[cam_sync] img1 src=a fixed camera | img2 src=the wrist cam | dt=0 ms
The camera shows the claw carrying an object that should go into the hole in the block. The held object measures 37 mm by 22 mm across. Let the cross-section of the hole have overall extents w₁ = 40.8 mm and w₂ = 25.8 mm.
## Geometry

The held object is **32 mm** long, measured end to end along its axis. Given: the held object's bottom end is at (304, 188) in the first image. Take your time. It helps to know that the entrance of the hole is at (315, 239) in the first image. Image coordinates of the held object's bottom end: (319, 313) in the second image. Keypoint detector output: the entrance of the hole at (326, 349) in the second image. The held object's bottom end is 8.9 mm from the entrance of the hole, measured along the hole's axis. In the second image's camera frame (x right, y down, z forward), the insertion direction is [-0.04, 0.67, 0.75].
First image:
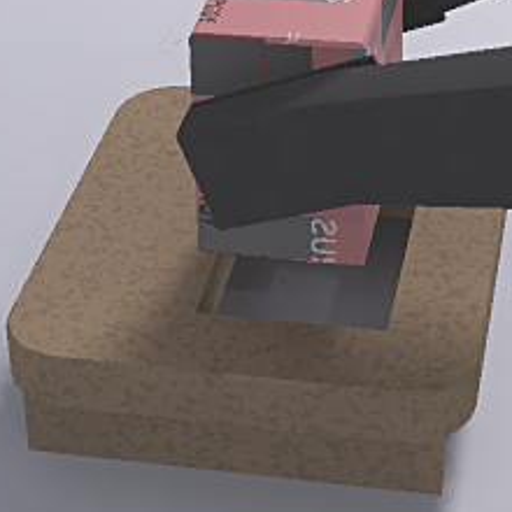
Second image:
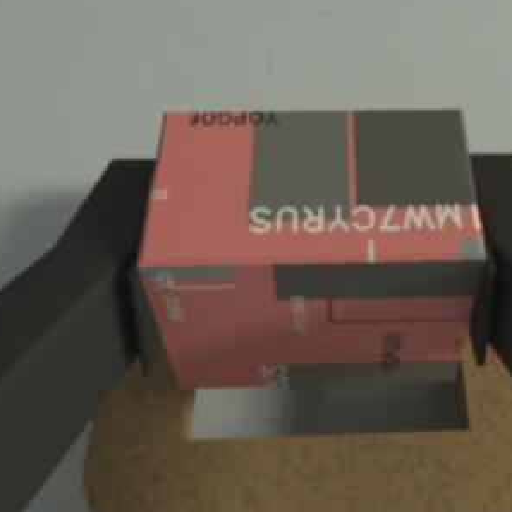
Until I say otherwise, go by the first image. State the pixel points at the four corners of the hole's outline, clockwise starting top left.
(254, 160), (423, 174), (387, 331), (195, 312)

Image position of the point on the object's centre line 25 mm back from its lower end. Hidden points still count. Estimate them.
(303, 26)

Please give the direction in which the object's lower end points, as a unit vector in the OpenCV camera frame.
[0.03, 0.85, 0.52]

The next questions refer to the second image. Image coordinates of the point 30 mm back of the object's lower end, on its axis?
(314, 190)

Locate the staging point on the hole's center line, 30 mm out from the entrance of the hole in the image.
(324, 241)

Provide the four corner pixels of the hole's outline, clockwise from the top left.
(199, 278), (450, 272), (470, 430), (180, 440)

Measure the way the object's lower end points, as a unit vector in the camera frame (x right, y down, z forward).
[-0.04, 0.67, 0.75]

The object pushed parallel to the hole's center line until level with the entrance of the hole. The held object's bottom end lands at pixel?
(320, 341)

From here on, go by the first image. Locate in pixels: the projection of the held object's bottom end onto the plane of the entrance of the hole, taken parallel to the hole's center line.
(305, 242)

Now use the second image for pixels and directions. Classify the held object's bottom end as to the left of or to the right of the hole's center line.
left

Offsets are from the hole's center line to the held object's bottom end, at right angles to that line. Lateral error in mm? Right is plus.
-1.0 mm

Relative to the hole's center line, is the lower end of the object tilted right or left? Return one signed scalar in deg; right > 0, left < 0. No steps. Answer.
0

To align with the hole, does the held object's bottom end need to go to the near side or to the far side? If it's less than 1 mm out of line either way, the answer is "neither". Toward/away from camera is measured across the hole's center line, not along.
near side

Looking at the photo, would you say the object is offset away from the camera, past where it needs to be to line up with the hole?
Yes
